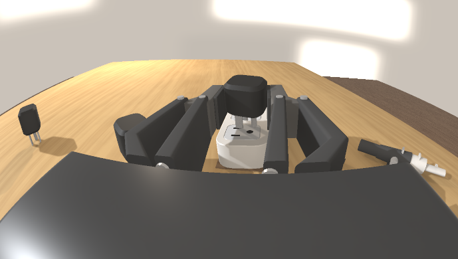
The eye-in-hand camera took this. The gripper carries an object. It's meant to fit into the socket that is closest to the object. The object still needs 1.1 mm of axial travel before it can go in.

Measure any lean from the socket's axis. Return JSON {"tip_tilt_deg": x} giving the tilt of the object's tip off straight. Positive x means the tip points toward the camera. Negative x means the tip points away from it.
{"tip_tilt_deg": -9}

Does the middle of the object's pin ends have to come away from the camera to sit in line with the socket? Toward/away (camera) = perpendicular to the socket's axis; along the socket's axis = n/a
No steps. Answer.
No

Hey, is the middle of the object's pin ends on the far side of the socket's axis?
Yes

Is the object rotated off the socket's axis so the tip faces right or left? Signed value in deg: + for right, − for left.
1

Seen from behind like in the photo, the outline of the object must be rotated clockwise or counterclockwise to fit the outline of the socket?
counterclockwise
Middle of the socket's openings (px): [242, 131]
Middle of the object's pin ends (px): [247, 124]
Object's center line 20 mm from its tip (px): [246, 104]
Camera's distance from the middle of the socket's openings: 16.5 cm
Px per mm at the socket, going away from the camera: 0.6
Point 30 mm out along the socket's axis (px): [240, 96]
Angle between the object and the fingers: 81°
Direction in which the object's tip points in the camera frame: [-0.02, 0.87, 0.49]
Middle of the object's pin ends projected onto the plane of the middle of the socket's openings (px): [247, 126]
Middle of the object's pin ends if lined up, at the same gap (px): [242, 130]
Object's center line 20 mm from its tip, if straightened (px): [246, 103]
